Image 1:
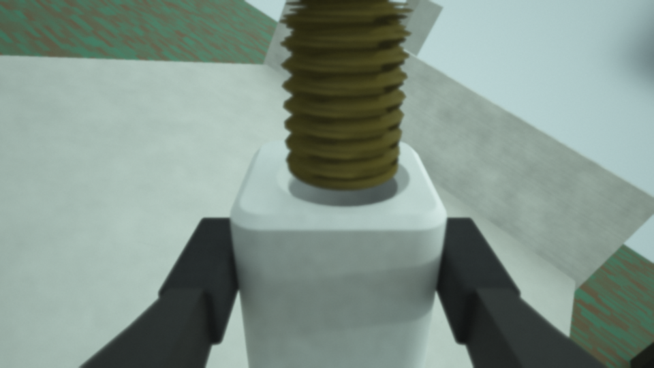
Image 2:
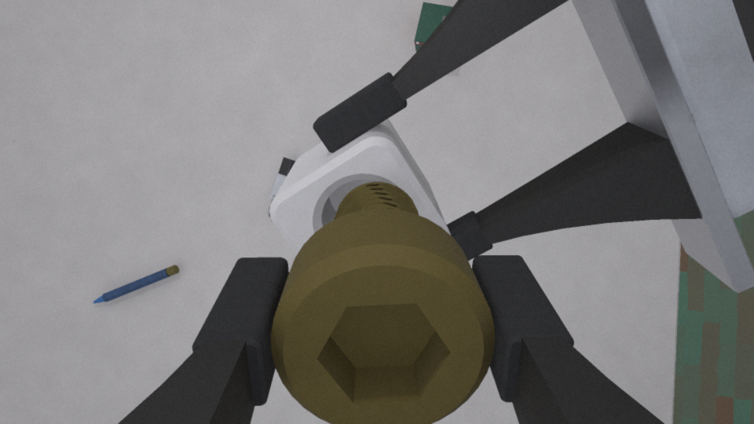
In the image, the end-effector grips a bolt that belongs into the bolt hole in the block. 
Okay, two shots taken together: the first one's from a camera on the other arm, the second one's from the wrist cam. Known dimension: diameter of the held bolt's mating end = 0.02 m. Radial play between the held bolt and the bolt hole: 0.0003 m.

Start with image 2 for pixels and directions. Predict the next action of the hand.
Move the bolt 0.32 cm to the left and 0.18 cm further from the camera. Then slide it straight in.
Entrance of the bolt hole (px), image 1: (342, 173)
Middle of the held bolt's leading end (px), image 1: (342, 166)
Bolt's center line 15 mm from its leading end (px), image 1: (344, 80)
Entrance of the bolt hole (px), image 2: (363, 222)
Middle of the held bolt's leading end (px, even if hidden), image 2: (377, 220)
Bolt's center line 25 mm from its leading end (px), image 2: (379, 268)
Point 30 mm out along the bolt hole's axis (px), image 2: (362, 282)
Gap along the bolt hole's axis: 0.31 cm
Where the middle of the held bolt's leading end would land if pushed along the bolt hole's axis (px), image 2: (376, 215)
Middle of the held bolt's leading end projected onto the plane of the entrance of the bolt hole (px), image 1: (342, 182)
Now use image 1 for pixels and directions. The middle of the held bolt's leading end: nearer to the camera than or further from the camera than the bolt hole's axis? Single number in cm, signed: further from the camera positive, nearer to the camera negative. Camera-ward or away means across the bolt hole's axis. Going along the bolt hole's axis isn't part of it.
-0.37
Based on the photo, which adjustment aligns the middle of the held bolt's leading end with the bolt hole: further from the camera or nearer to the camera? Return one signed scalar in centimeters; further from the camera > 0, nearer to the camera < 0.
0.37
